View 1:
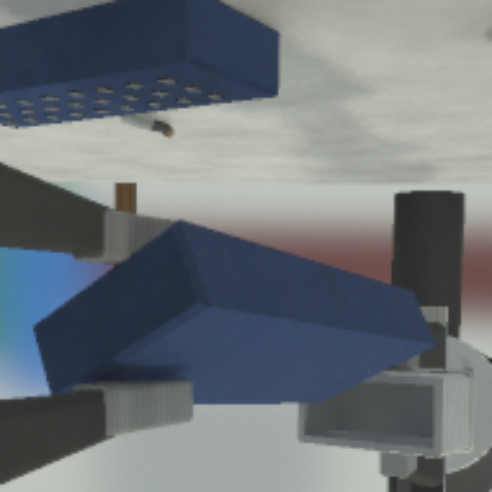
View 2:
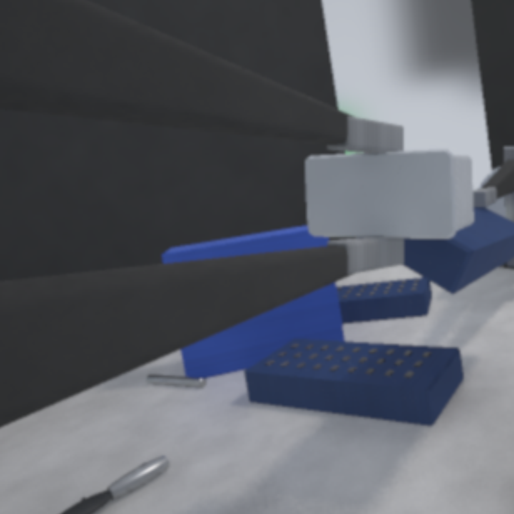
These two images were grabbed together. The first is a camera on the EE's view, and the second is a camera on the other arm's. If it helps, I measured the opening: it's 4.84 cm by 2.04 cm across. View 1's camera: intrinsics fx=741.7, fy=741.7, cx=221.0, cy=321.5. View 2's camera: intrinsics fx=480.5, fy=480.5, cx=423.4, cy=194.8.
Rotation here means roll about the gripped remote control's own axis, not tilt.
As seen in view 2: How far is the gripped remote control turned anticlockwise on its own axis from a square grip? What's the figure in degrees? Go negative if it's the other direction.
-27
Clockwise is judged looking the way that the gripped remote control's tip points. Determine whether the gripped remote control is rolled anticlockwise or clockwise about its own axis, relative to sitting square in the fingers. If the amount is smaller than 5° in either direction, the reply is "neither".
anticlockwise
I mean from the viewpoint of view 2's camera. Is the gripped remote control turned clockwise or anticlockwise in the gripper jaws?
clockwise
